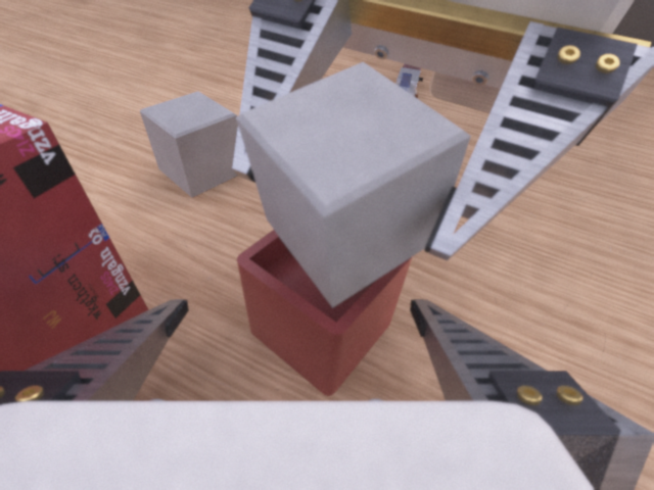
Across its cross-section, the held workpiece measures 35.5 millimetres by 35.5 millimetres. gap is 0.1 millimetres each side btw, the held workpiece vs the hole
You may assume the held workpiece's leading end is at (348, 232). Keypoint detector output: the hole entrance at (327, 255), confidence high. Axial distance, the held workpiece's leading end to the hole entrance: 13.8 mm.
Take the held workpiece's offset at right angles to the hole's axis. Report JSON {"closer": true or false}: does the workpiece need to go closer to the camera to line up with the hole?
{"closer": false}
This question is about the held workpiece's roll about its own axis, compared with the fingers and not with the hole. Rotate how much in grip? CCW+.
+28°
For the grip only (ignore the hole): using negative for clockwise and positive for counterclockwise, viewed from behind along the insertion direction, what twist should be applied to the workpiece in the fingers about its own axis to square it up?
28°
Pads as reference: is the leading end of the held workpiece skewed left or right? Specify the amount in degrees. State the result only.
2° right
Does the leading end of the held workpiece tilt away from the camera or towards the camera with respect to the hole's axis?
Away
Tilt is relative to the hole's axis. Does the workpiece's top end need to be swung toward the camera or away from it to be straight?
The top end needs to be swung away from the camera.
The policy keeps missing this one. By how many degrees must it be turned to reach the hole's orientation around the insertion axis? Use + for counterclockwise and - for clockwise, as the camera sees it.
17°
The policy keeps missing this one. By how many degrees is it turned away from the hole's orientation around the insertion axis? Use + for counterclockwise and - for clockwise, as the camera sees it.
-17°
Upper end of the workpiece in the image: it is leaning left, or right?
left
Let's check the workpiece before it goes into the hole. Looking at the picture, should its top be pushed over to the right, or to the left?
Right
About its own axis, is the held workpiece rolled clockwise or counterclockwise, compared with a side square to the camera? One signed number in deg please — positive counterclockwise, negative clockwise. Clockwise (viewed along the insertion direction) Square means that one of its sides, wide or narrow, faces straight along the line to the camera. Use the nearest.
35
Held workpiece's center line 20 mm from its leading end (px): (348, 184)
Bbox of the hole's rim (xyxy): [248, 205, 402, 322]
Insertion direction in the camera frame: [-0.05, 0.69, 0.73]
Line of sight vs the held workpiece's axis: 37°
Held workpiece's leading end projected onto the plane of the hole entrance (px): (344, 263)
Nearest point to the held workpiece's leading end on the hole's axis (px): (329, 224)
